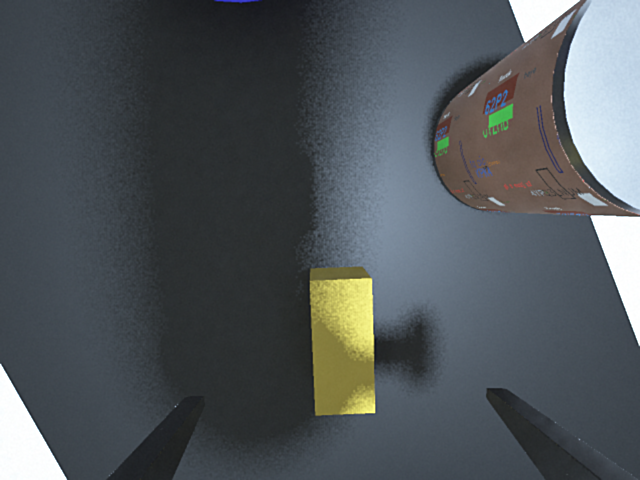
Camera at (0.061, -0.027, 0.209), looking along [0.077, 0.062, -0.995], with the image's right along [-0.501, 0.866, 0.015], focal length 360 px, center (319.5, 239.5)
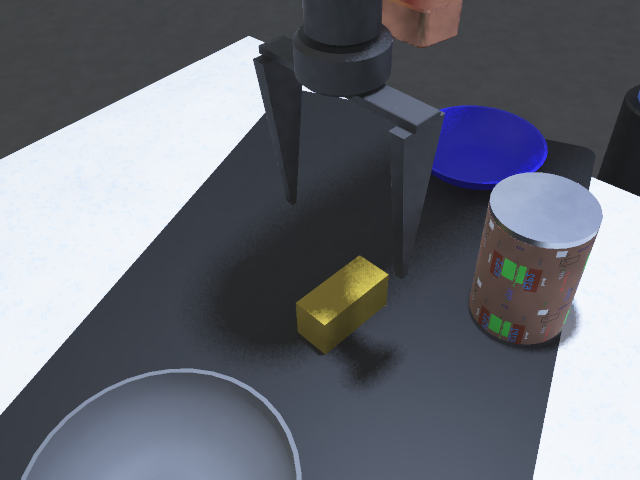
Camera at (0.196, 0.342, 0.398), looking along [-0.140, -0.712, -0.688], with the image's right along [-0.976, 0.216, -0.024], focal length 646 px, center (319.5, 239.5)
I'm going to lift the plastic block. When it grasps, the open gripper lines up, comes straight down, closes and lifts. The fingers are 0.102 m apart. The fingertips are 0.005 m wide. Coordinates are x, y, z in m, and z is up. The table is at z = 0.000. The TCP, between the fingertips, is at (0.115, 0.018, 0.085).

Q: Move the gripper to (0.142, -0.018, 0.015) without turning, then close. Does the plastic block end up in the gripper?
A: No

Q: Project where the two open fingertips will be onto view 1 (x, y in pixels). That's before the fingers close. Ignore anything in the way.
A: (164, 340) and (347, 336)

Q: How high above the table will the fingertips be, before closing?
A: 0.015 m

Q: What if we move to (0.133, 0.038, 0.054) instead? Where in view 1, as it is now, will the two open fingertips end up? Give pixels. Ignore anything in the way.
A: (247, 416) and (471, 410)

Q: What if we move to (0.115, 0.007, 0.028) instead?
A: (219, 330) and (416, 326)

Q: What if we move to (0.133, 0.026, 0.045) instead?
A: (228, 394) and (441, 388)
